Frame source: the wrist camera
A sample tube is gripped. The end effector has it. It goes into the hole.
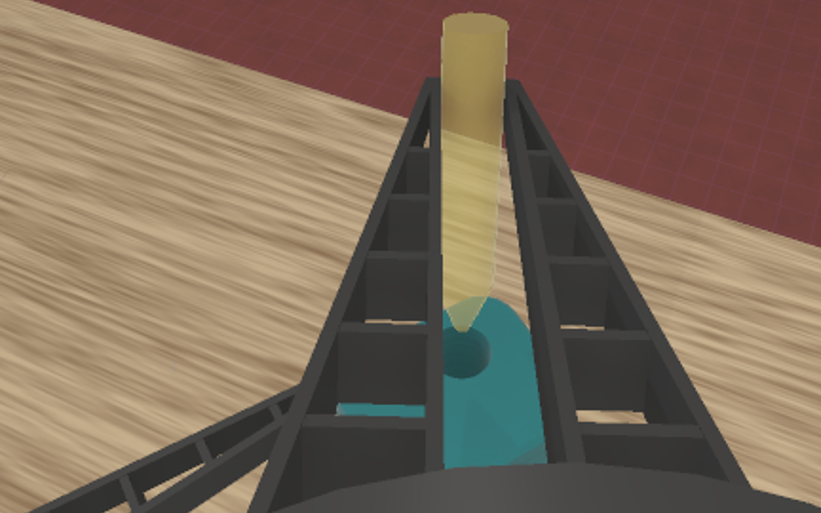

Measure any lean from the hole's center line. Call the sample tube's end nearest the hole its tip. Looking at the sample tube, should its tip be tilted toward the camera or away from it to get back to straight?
away

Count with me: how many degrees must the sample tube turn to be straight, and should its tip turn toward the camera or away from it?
20 degrees, away from the camera.
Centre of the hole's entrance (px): [460, 351]
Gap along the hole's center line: 7.6 mm
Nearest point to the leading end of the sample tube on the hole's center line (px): [462, 326]
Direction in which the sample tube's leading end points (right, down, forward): [-0.03, 0.95, 0.31]
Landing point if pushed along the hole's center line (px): [460, 351]
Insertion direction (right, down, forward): [-0.01, 0.79, 0.61]

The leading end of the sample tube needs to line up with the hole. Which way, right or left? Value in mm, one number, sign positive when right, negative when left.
0.0
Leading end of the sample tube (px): [461, 327]
